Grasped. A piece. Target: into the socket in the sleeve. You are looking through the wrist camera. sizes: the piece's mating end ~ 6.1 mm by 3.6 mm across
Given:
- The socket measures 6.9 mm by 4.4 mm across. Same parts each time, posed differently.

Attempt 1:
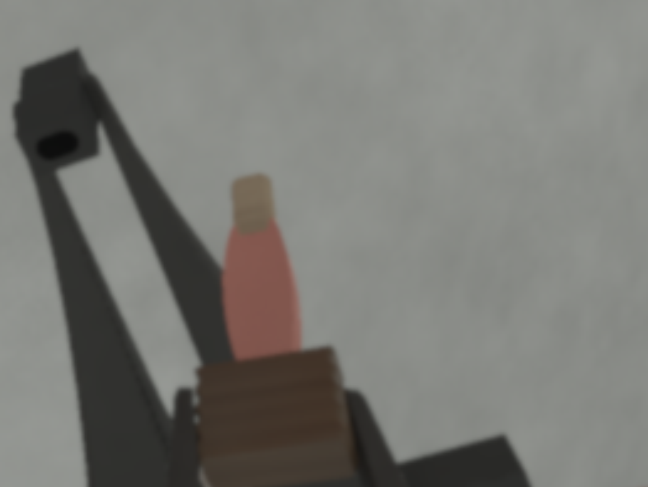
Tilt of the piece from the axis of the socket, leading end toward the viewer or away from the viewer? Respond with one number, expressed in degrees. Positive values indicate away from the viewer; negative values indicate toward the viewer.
-2
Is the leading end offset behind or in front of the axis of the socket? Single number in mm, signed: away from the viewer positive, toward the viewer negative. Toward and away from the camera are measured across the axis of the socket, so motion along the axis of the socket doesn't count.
+8.0
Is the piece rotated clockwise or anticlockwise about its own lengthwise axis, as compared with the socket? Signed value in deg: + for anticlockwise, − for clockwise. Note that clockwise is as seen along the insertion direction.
-3
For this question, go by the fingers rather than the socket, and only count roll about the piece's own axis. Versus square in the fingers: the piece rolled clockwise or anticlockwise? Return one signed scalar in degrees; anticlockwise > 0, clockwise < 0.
+17
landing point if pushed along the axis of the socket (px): (245, 165)

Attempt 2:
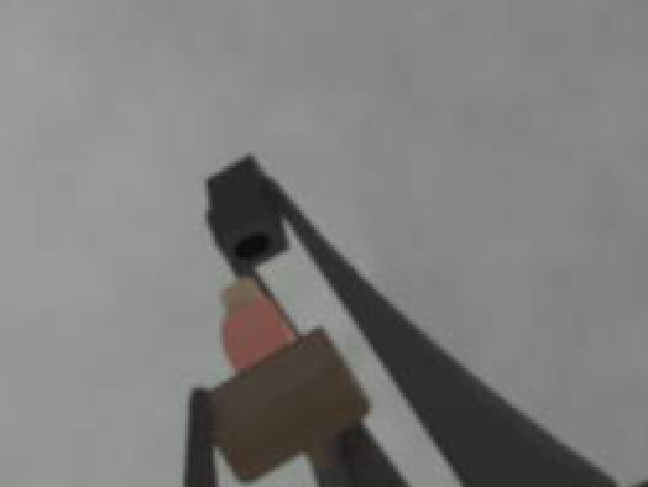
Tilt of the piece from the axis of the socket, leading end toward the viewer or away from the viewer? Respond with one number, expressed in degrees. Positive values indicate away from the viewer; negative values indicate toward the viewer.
+20
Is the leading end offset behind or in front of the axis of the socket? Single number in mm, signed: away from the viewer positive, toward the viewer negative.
-7.1
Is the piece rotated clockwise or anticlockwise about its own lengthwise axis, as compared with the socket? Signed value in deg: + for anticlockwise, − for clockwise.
-2
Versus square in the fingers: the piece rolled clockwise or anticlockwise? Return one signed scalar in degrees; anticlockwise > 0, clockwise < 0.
+31
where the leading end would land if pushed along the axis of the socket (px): (225, 215)

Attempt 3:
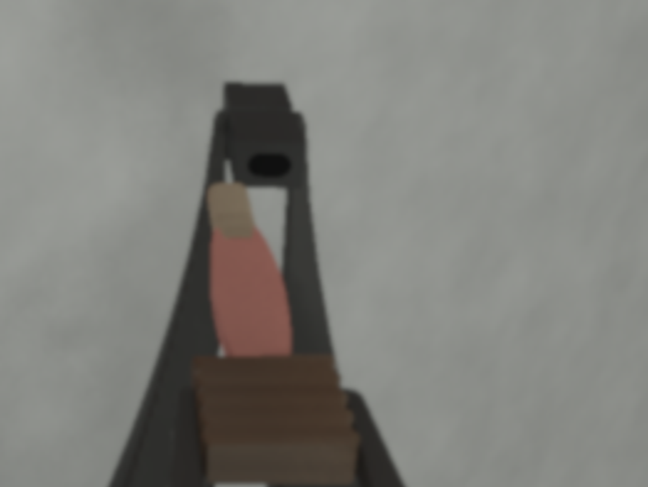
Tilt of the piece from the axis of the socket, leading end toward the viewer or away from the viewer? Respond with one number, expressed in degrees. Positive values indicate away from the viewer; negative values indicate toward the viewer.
-4
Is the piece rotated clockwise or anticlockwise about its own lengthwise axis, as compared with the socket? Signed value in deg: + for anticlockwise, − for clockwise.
+2
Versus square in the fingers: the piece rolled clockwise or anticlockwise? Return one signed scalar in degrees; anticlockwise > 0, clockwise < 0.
0
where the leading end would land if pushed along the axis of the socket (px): (222, 163)

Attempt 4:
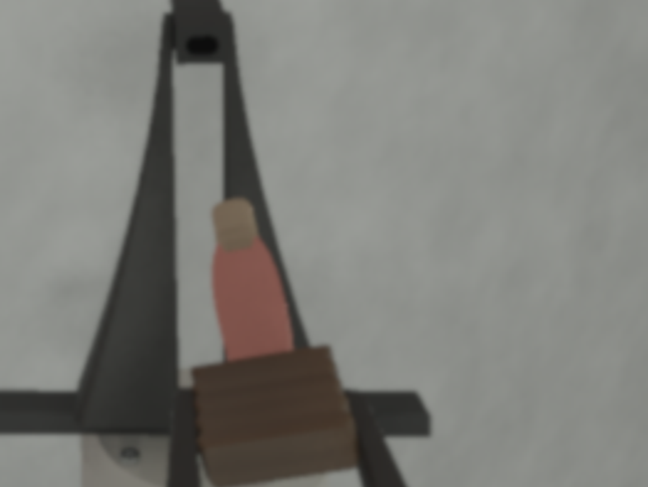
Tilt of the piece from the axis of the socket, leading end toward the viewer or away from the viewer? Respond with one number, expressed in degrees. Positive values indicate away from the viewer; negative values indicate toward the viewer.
0
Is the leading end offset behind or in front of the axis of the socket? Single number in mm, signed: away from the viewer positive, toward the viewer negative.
+5.8
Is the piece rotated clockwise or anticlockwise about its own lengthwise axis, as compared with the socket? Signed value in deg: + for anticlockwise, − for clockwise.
+12
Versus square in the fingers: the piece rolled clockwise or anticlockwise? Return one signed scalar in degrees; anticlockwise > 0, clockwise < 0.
+12
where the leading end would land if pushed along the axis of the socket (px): (201, 72)

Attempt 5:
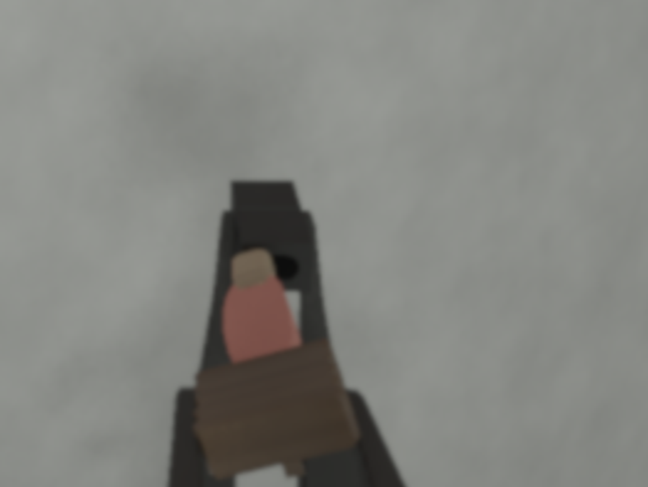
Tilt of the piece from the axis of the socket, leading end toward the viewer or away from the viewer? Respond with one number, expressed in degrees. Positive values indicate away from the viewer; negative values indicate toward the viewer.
+9
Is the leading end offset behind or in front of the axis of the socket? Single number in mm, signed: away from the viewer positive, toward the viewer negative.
-1.8
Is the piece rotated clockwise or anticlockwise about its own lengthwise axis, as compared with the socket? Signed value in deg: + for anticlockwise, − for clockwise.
+19
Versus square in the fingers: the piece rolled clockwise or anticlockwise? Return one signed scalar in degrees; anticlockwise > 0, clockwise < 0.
+18
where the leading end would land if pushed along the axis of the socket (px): (251, 260)

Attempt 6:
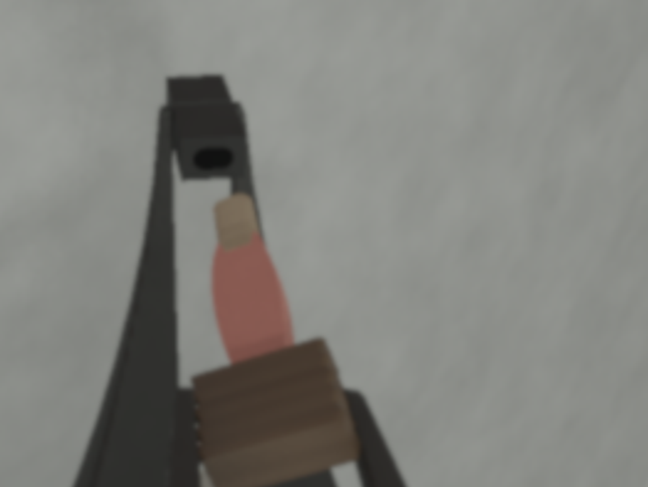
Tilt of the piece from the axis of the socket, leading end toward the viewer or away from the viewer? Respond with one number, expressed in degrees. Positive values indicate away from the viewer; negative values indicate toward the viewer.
+4
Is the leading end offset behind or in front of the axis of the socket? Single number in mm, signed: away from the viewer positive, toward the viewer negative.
-1.4
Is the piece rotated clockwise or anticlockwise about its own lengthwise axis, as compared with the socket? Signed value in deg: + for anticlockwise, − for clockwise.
+22
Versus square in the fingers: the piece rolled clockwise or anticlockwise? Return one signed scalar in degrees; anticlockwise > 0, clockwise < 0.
+22
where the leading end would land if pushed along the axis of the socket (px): (215, 150)

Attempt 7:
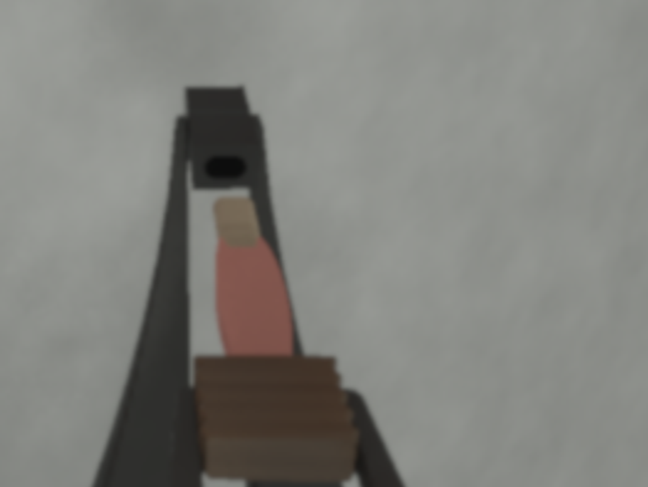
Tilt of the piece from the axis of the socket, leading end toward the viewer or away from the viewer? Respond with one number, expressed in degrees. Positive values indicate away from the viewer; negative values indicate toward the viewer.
0
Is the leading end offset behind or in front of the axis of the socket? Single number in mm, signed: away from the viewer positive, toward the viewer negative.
0.0
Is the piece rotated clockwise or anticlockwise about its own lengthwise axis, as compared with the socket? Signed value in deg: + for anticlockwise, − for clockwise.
0
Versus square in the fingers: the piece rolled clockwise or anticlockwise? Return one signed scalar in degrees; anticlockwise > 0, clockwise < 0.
0
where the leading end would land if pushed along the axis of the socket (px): (225, 167)
